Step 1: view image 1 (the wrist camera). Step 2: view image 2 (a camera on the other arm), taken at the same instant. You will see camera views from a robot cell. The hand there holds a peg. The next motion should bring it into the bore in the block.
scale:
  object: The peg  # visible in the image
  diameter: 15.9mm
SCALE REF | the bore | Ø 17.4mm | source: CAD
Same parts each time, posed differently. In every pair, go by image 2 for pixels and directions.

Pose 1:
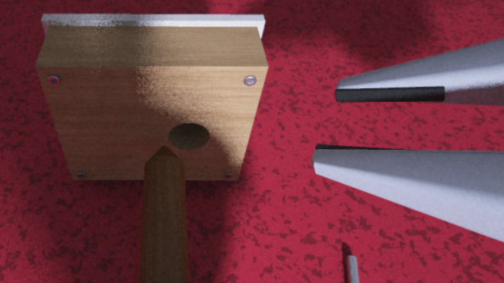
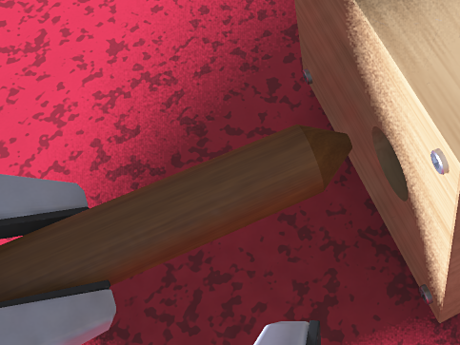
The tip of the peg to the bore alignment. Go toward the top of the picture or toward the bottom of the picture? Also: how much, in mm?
8.1 mm down

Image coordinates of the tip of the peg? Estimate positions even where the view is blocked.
(348, 141)

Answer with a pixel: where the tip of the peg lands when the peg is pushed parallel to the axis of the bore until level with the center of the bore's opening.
(369, 132)

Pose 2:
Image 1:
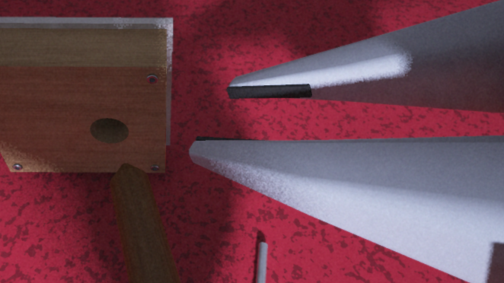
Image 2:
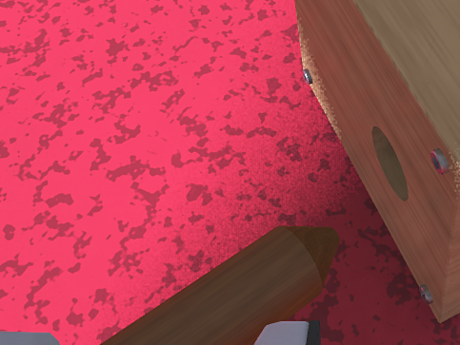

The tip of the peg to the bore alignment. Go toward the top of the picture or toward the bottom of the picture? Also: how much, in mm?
8.6 mm up

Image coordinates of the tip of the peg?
(334, 234)

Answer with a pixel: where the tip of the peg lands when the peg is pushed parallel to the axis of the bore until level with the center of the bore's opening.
(406, 200)

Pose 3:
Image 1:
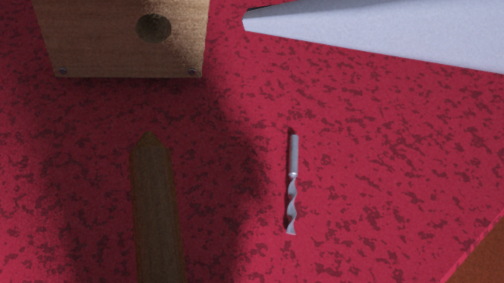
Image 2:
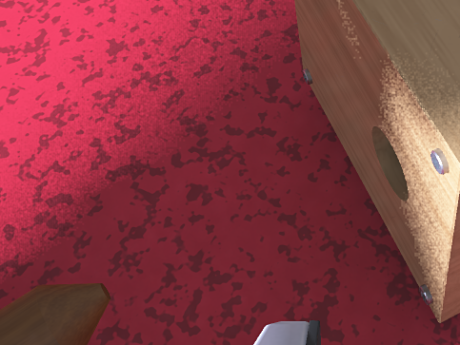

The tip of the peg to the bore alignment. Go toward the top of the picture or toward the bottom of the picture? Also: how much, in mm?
0.1 mm up

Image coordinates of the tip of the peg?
(105, 291)

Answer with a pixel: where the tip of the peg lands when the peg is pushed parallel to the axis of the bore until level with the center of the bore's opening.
(387, 164)

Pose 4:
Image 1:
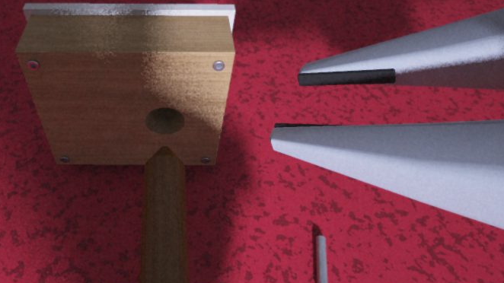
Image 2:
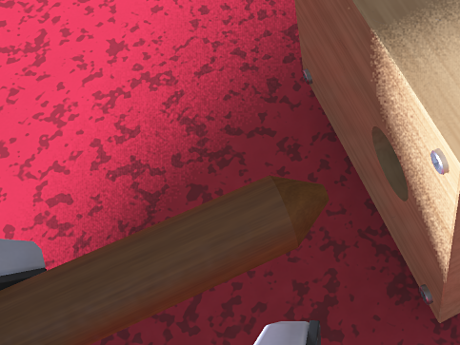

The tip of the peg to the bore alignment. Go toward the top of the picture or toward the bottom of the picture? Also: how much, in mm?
0.0 mm

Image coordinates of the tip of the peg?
(325, 192)

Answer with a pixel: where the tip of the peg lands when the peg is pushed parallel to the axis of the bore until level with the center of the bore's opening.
(389, 163)
